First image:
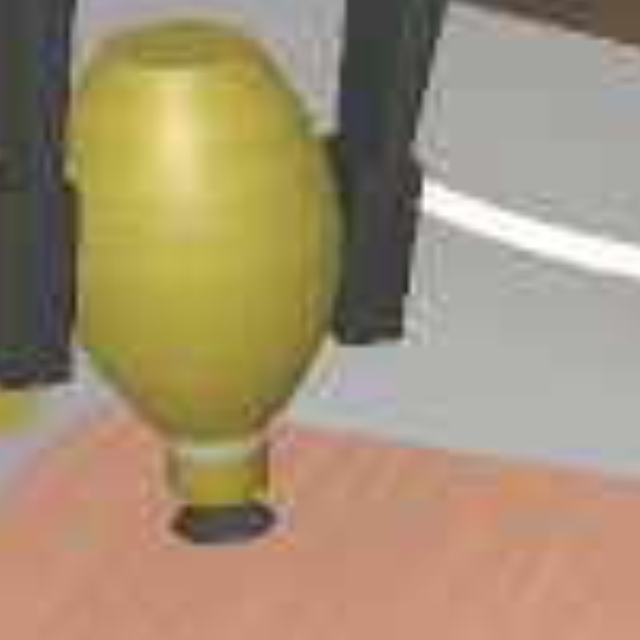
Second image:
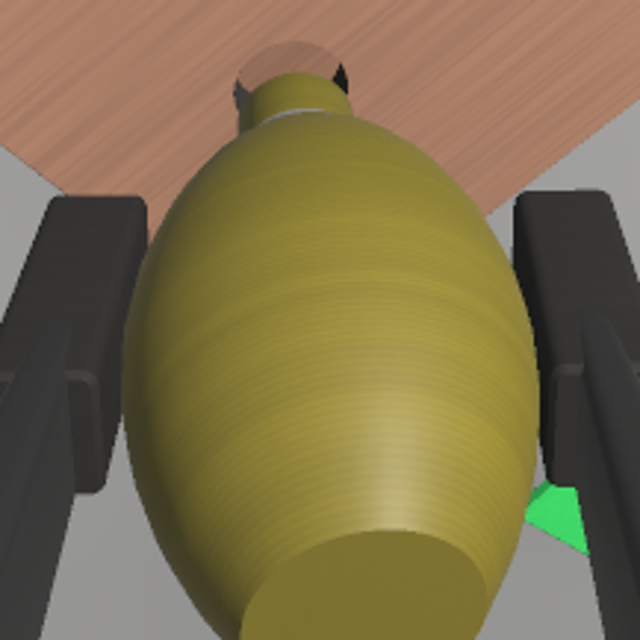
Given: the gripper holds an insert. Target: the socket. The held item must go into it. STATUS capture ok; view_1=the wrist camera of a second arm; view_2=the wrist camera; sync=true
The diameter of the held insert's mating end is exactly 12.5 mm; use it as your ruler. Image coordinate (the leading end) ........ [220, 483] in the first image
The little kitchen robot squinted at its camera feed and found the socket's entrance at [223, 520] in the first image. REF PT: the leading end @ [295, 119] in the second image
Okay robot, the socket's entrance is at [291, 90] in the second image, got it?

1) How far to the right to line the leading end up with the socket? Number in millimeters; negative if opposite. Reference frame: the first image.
0
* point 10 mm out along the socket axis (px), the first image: [217, 450]
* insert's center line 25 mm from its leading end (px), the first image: [202, 300]
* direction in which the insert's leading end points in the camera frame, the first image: [-0.03, 0.84, 0.55]
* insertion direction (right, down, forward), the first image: [-0.04, 0.84, 0.55]
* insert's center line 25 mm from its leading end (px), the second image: [318, 286]
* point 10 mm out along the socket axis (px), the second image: [298, 145]
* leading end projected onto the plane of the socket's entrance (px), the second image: [291, 90]
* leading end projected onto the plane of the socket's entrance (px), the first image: [223, 520]
